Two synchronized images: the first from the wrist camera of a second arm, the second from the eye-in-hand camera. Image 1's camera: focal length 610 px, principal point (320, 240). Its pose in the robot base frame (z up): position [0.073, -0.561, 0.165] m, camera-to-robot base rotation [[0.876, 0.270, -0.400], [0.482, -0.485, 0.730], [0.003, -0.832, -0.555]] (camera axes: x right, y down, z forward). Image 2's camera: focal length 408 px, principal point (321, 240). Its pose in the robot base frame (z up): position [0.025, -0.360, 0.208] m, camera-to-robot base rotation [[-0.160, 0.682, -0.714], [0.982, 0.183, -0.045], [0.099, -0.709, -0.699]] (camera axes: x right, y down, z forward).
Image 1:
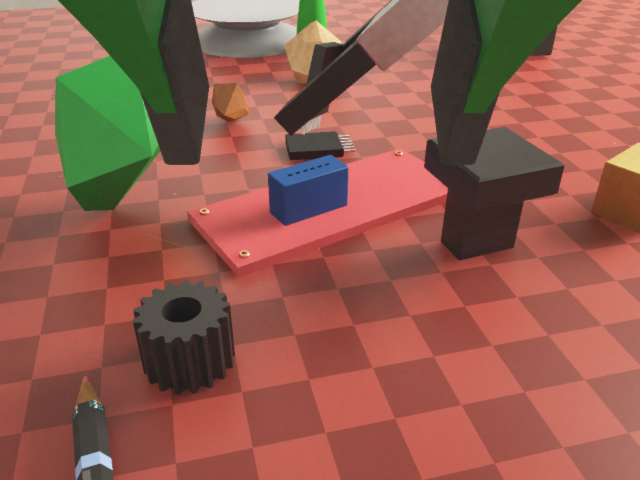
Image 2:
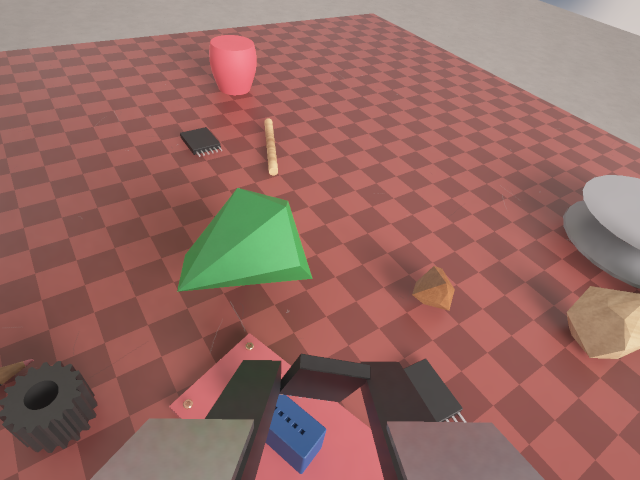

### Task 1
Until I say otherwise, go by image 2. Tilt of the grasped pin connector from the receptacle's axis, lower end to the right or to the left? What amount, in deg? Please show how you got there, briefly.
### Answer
Lower end at (304, 396)
30 mm back along its center line: (332, 370)
If it were straight, that would be at (311, 353)
The difference has a component of 21.8 px to the right
At about 3.26 px/mm, that's 21.8 / 3.26 = 6.7 mm
Its tail end leans asin(6.7 / 30) = 13° that way, so its lower end points to the left
Answer: left, 13 degrees
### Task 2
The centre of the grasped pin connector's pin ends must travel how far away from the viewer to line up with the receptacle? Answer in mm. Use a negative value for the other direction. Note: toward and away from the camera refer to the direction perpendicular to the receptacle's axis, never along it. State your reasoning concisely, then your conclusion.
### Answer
Image 2: lower end at (304, 396), receptacle at (284, 416)
Image 1: lower end at (310, 130), receptacle at (308, 169)
Let g be the gap along the axis, d the offset away from image 2's camera, and s the offset to the right in image 2
s ≈ 6.6 mm
In image 2 it looks 6.9 mm out along the axis: 0.38 g + 0.93 d - 0.05 s = 6.9
In image 1 it looks 15.7 mm out along the axis: 0.89 g + 0.19 d + 0.41 s = 15.7
Solving: g = 14.2 mm, d = 2.0 mm
Answer: -2.0
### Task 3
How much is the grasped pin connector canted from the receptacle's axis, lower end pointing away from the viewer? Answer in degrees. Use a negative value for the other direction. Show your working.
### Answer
Lower end at (304, 396)
30 mm back along its center line: (332, 370)
If it were straight, that would be at (311, 353)
The difference has a component of 12.5 px toward the viewer
At about 2.98 px/mm, that's 12.5 / 2.98 = 4.2 mm
Its tail end leans asin(4.2 / 30) = 8° that way, so its lower end points away from the viewer
Answer: 8
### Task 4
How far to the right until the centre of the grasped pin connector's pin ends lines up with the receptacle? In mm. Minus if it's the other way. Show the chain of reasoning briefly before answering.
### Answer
Lower end at (304, 396), receptacle at (284, 416)
Gap along the axis ≈ 14.1 mm
Pushed straight in, it lands at (302, 412)
Its miss has a component of 17.3 px to the right
Scale that way ≈ 2.62 px/mm
Offset = 17.3 / 2.62 = 6.6 mm
Answer: -6.6
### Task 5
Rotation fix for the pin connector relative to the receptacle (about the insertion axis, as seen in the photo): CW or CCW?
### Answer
CW
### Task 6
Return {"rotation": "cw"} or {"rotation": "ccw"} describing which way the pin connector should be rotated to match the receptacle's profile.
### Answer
{"rotation": "cw"}
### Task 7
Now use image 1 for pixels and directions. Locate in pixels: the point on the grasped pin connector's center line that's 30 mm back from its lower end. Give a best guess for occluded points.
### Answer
(327, 54)
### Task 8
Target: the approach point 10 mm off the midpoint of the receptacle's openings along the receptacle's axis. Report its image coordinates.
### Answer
(308, 146)
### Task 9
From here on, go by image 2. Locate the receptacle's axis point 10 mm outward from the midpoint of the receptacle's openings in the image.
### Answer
(285, 404)
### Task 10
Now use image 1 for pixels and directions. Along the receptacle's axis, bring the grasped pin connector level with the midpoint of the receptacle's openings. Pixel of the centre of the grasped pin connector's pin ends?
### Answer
(310, 161)
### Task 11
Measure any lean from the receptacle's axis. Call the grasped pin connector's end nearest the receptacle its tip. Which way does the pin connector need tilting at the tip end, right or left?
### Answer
Right
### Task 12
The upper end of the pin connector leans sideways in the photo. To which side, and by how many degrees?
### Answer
Right, 13°
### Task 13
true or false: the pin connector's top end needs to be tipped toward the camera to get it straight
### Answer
true
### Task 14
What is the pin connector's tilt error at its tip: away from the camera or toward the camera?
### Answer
The tip is off by 8° toward the camera.
